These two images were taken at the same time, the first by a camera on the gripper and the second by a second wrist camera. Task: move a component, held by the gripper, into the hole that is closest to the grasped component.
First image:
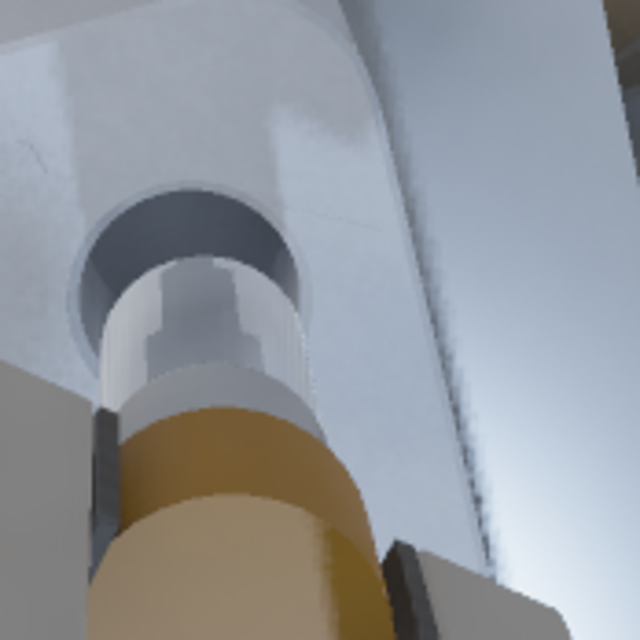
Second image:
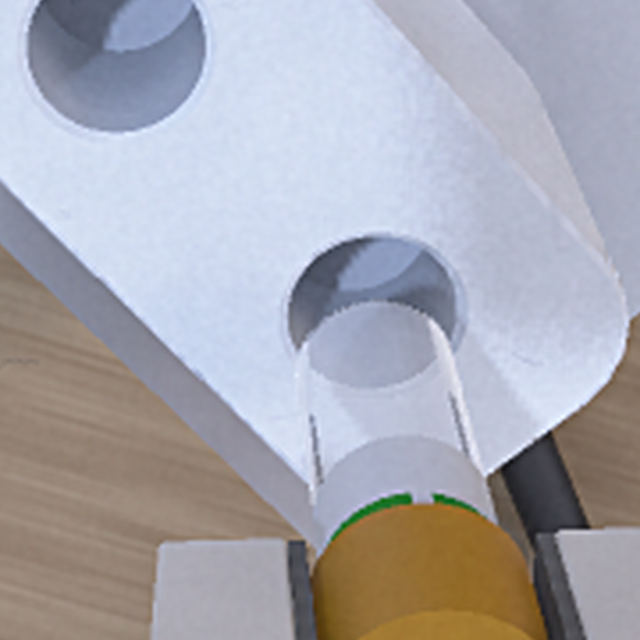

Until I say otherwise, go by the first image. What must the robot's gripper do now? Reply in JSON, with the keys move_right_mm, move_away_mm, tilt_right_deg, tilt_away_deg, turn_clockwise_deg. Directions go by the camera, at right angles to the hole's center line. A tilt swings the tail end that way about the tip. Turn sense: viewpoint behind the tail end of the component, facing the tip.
{"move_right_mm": -0.5, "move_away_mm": -0.6, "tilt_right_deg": 0, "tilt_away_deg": 0, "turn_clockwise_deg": 0}
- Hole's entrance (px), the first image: [189, 302]
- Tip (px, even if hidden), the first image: [202, 351]
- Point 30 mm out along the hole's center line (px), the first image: [202, 455]
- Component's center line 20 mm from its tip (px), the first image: [212, 459]
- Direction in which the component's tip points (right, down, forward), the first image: [0.00, -0.38, 0.92]
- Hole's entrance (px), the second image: [372, 317]
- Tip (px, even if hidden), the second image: [373, 365]
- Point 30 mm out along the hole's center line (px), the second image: [409, 502]
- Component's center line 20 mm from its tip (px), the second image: [398, 493]
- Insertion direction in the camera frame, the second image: [0.04, -0.51, 0.86]
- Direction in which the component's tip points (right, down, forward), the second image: [0.04, -0.51, 0.86]
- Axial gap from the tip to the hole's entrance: 9 mm
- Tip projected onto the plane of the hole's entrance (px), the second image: [363, 315]
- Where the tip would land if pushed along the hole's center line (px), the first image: [198, 310]
